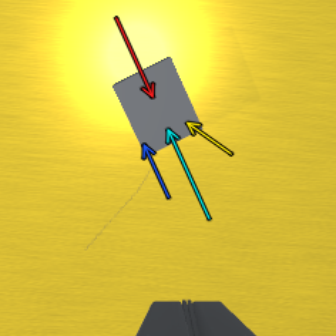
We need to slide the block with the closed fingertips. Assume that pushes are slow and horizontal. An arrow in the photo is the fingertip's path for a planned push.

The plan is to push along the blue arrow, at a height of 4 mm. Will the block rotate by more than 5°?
Yes.
